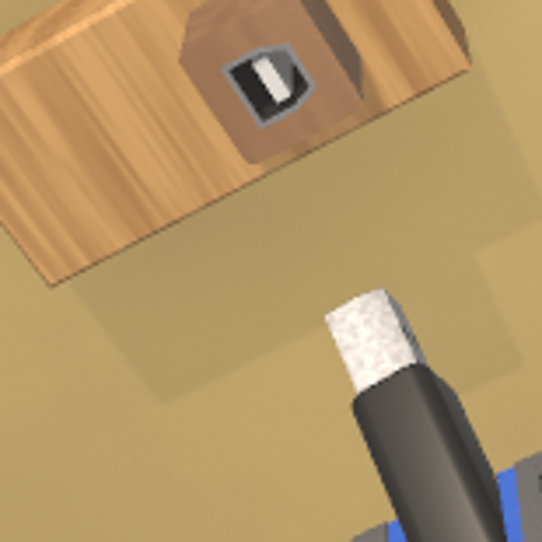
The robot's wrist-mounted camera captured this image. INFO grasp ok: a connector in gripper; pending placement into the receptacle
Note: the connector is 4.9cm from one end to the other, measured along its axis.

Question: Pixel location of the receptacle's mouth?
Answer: (271, 82)
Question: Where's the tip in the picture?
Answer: (364, 311)
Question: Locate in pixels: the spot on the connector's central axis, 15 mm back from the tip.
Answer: (412, 419)
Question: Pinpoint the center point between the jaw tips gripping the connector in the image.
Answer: (460, 509)
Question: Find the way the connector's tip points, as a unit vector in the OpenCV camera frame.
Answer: [-0.33, -0.71, 0.62]
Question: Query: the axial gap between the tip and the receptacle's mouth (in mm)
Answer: 32.3
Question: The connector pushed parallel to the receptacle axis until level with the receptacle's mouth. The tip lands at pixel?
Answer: (359, 181)
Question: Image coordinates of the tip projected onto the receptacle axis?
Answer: (262, 200)
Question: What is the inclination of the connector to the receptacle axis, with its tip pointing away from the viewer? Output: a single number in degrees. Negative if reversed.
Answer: -24
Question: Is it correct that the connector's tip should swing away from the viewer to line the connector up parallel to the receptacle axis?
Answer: Yes
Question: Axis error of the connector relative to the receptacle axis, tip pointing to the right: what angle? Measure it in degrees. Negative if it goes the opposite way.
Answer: -20
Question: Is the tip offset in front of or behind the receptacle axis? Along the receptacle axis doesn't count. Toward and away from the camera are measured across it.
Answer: Behind
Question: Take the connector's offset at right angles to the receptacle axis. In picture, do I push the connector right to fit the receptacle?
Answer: No
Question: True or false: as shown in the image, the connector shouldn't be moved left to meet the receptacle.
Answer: False
